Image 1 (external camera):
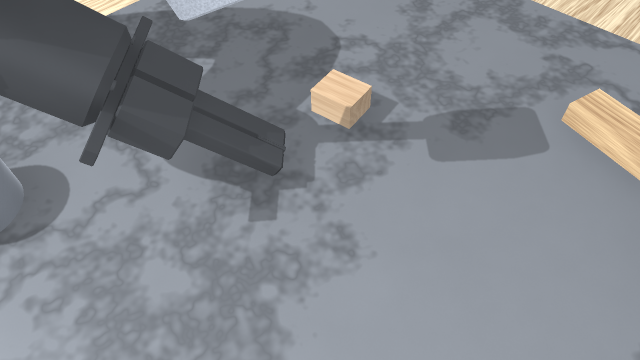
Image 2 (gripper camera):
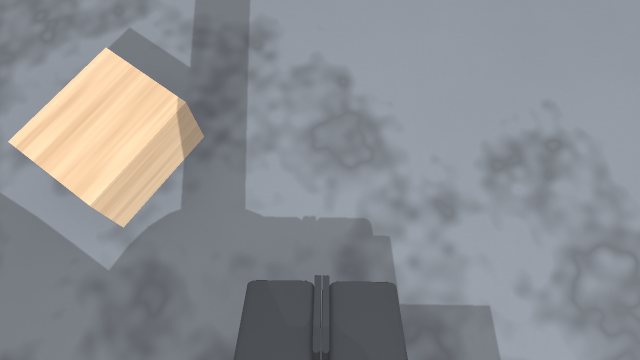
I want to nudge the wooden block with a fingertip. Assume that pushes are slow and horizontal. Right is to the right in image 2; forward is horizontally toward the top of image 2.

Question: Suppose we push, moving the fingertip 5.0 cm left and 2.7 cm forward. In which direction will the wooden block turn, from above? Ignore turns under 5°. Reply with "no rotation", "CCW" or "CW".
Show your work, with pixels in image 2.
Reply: The push goes from (321, 293) to (99, 168).
In image 2, it goes mostly left.
The center of mass is at (114, 138). Projected to the push's height, it's at (110, 134).
The push's line passes below the center of mass.
Pushing left, below the center of mass, turns it clockwise.
Answer: CW

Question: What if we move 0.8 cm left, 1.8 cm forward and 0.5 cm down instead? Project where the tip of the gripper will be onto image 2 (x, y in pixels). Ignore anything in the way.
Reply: (287, 213)
